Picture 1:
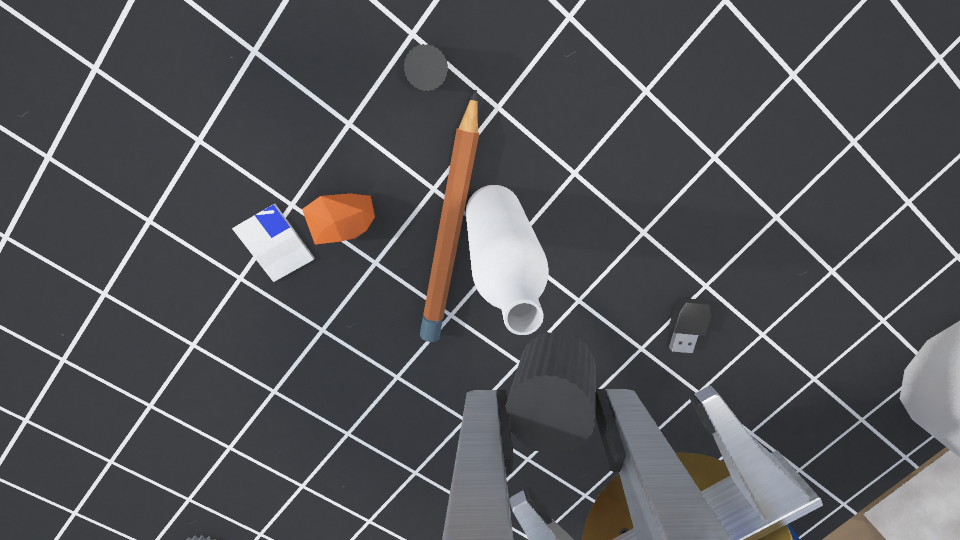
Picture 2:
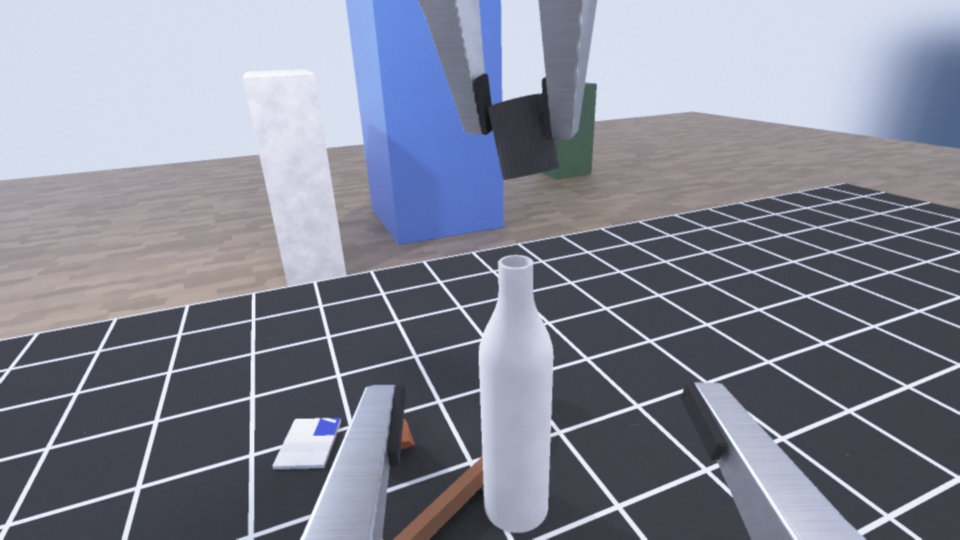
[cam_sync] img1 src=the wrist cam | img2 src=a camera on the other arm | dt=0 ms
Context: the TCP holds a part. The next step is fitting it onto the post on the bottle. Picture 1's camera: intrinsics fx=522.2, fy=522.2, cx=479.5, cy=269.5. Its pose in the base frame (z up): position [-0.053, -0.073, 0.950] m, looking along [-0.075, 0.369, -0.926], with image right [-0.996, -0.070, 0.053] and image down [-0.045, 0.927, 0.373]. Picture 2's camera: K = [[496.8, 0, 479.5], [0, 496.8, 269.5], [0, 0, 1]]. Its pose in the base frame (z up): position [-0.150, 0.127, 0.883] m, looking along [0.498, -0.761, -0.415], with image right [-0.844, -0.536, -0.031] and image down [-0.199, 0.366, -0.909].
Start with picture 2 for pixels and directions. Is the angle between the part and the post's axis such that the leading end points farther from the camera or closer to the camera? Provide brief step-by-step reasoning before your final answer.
If it were straight, the part would be seen about 76° from end-on
It's seen about 88° from end-on
Its back end leans 88 - 76 = 12° farther from the camera, so its leading end points closer to the camera
Final answer: closer
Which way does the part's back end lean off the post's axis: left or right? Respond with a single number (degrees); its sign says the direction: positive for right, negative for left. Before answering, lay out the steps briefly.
Leading end at [530, 173]
20 mm back along its center line: [517, 107]
If it were straight, that would be at [531, 105]
The difference has a component of 13.9 px left
At about 3.42 px/mm, that's 13.9 / 3.42 = 4.1 mm
Its back end leans asin(4.1 / 20) = 12° that way, so its leading end points right
Final answer: -12
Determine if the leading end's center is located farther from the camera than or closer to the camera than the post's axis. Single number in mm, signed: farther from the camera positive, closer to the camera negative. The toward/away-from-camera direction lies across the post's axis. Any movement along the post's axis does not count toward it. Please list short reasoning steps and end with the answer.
Picture 2: leading end at [530, 173], post at [515, 261]
Picture 1: leading end at [557, 365], post at [523, 317]
Let g be the gap along the axis, d the offset away from picture 2's camera, and s the offset to the right in picture 2
s ≈ 4.7 mm
In picture 2 it looks 26.9 mm out along the axis: 0.92 g + 0.4 d - 0.01 s = 26.9
In picture 1 it looks 12.9 mm out along the axis: 0.47 g - 0.87 d - 0.12 s = 12.9
Solving: g = 29.2 mm, d = 0.3 mm
Final answer: 0.3
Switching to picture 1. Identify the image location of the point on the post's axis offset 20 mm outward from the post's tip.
[534, 354]
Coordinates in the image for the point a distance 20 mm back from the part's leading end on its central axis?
[550, 410]
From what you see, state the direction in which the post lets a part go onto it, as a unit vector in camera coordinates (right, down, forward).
[-0.05, -0.37, 0.93]
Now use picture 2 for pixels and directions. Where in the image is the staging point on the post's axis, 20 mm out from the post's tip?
[515, 203]
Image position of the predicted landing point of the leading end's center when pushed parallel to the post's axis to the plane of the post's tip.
[529, 261]
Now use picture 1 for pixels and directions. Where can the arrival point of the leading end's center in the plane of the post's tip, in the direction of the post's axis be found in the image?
[538, 310]
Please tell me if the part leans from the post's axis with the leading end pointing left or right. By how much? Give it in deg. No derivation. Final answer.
right, 13°
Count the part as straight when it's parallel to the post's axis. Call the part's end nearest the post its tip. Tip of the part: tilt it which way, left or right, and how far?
13° to the left
